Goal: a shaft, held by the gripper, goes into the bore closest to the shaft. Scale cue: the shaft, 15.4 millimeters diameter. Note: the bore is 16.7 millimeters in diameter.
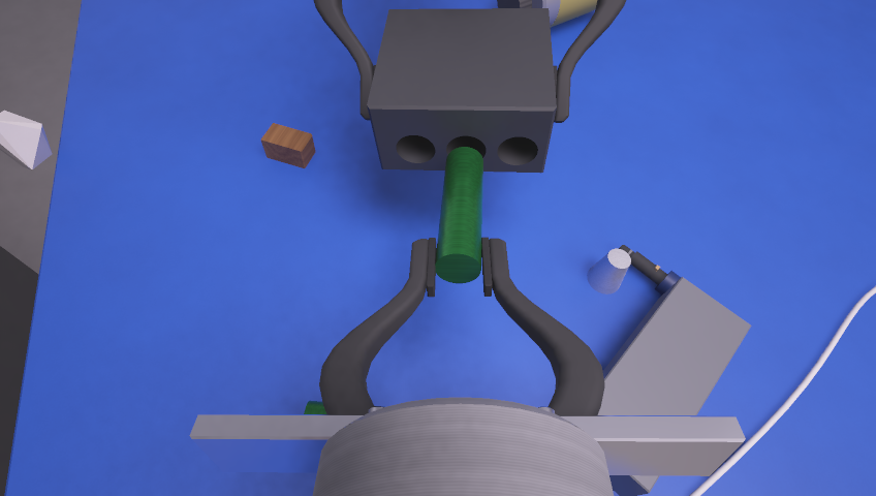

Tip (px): (464, 162)
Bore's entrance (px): (466, 150)
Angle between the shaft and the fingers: 4°
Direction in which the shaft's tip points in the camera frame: [0.08, -0.74, 0.67]
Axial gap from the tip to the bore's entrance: 6.6 mm
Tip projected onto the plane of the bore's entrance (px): (465, 150)
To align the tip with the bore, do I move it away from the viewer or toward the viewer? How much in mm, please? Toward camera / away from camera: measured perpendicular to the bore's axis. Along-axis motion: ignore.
0.1 mm away
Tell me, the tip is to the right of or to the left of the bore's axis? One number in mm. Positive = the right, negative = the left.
-0.3
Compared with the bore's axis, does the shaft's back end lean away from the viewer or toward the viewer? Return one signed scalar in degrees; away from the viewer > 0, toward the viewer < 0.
-10
